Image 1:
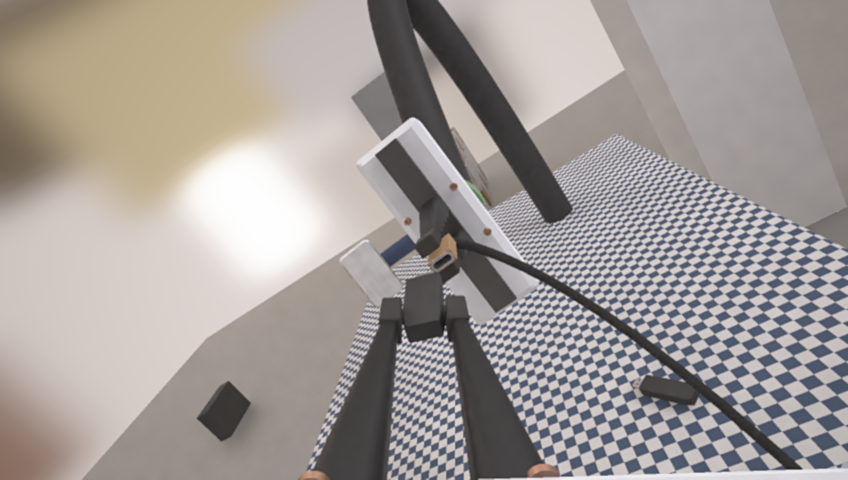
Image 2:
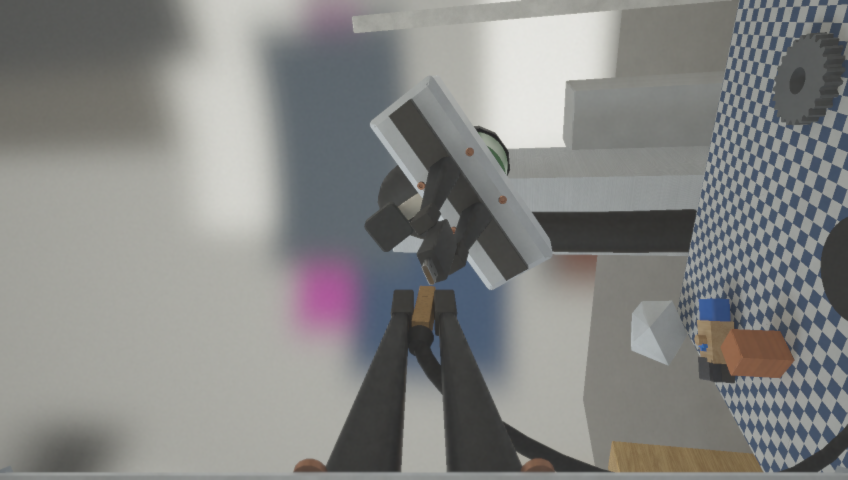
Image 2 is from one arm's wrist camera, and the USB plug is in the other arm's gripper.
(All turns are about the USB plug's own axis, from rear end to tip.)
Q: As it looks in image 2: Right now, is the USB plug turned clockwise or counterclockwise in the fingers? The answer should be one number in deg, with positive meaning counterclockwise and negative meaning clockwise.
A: -13
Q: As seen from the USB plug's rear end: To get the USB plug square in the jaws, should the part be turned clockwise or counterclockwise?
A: Clockwise
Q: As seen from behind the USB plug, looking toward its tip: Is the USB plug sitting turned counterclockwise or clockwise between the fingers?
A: Counterclockwise
